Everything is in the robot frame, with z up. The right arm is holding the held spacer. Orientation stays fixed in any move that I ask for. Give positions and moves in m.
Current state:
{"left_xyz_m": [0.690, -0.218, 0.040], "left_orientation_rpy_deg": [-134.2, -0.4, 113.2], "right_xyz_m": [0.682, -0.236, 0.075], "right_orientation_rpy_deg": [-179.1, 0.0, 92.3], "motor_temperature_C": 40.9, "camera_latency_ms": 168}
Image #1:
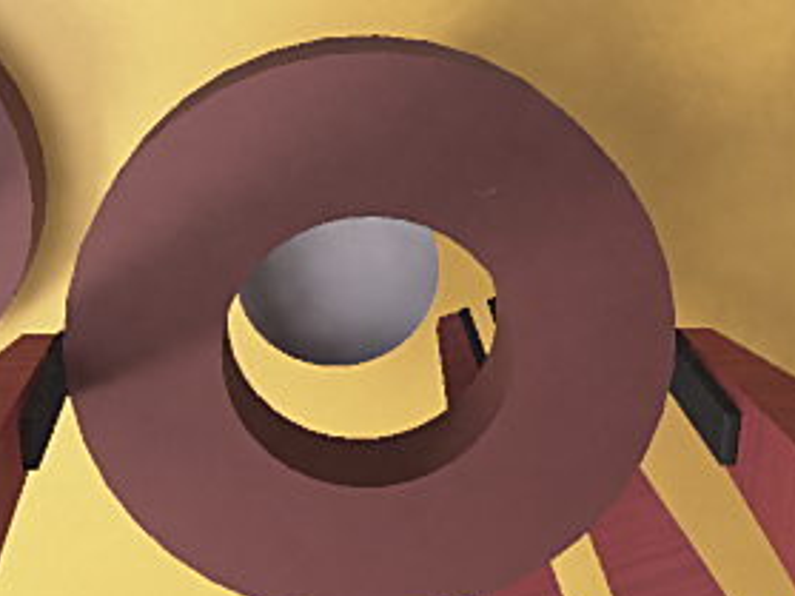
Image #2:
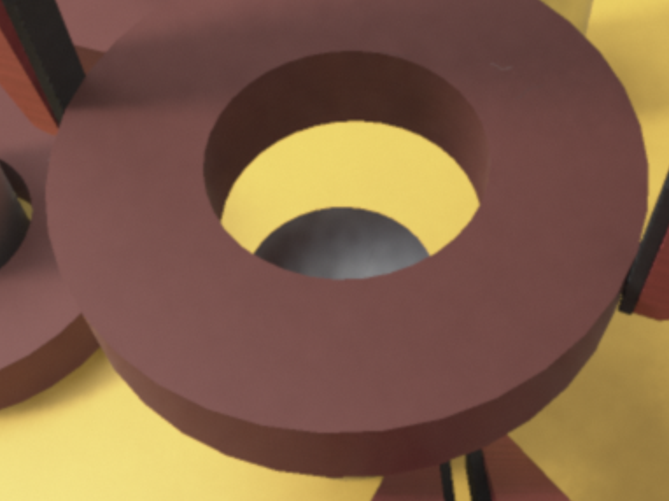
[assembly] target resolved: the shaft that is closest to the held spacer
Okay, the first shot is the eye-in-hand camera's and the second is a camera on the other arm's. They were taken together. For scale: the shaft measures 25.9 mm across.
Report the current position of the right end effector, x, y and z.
[0.682, -0.236, 0.075]
